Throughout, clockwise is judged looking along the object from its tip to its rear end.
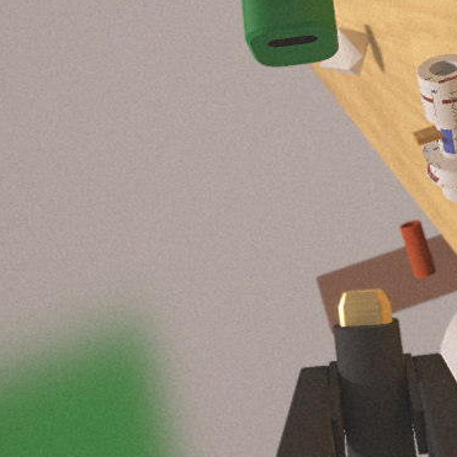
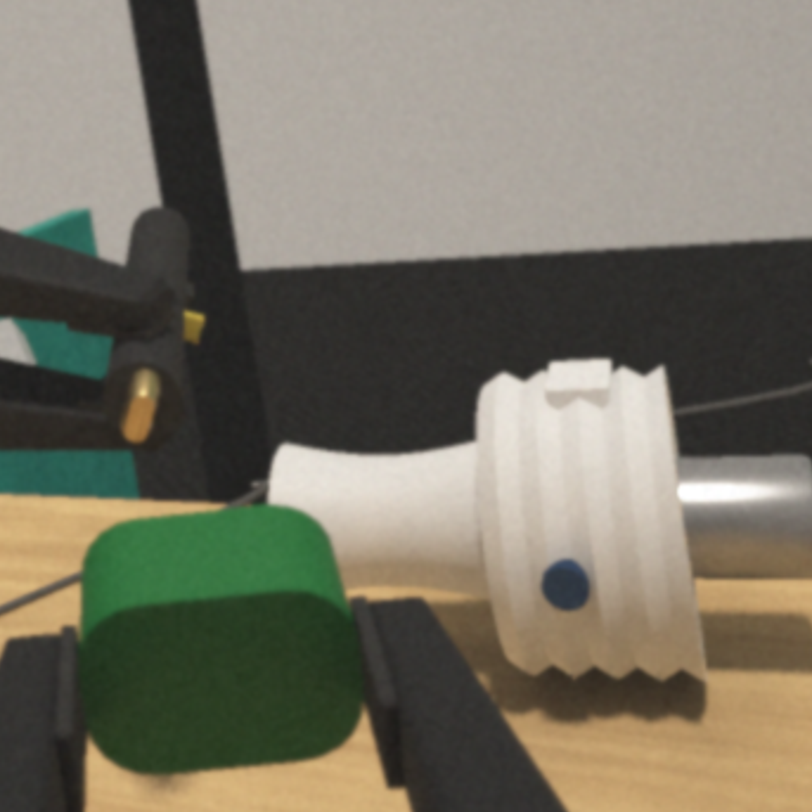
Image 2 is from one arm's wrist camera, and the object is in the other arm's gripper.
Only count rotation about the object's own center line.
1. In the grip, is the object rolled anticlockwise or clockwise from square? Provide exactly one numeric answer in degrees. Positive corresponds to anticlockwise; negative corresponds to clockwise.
-20
